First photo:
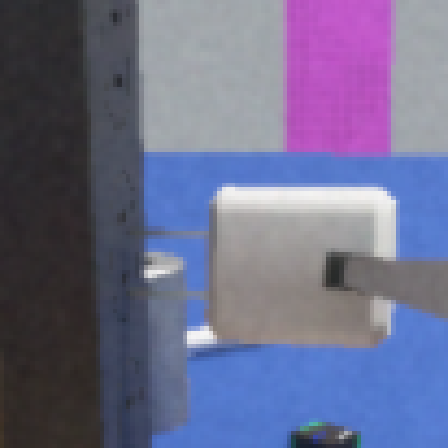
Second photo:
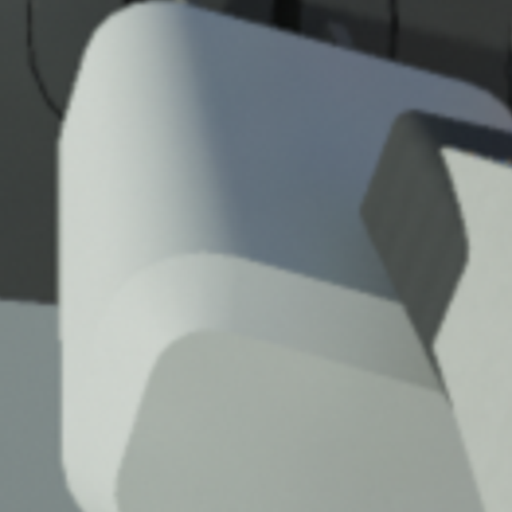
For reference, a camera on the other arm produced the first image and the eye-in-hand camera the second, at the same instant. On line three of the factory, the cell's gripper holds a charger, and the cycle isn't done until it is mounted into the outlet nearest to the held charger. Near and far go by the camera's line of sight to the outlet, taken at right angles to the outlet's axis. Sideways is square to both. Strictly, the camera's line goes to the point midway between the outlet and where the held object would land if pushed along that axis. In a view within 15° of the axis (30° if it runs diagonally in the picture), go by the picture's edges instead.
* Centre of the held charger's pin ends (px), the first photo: (131, 262)
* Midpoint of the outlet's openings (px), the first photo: (124, 247)
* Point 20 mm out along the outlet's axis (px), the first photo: (217, 248)
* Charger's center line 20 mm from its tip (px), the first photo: (223, 265)
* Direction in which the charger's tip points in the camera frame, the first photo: [-0.96, -0.05, 0.26]
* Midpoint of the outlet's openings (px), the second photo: (210, 24)
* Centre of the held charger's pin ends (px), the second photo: (250, 34)
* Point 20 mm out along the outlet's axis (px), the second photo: (241, 112)
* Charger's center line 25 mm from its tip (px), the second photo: (298, 186)
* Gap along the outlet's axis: 1.6 mm
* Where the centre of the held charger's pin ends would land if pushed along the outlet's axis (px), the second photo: (248, 29)
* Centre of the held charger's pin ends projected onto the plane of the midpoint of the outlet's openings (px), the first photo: (124, 262)

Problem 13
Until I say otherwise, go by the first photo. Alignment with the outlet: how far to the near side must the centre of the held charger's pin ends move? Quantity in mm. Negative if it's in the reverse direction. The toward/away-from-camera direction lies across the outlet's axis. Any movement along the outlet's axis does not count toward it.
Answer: 0.5

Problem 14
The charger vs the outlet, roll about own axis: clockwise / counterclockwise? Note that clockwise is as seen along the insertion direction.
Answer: Clockwise

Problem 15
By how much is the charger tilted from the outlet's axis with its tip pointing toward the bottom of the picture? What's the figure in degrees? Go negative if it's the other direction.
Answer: -1.0

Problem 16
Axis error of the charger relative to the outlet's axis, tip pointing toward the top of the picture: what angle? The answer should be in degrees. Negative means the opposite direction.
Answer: 1.0

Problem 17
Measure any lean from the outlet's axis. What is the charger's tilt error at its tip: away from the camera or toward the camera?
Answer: The tip is off by 5.1° away from the camera.

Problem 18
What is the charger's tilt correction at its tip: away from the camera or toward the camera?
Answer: The tip needs 5.1° toward the camera.
